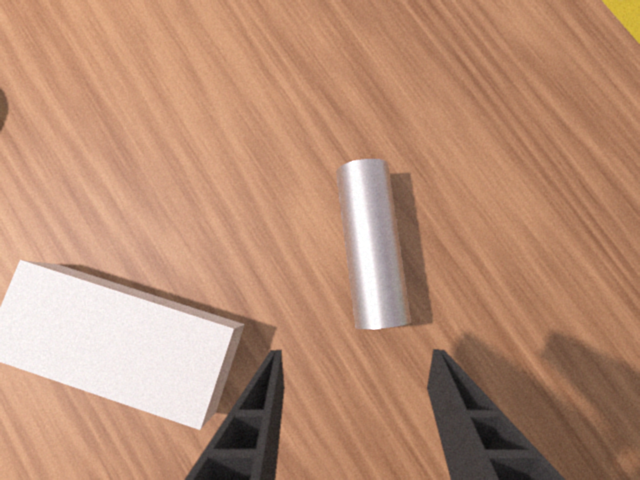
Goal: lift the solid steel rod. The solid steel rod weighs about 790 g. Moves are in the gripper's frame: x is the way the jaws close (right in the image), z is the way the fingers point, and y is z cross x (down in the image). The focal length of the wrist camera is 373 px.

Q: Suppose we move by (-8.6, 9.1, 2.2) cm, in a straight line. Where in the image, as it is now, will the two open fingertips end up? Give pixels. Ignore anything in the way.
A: (130, 466) and (228, 466)

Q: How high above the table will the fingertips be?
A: 5.7 cm

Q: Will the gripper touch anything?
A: No.
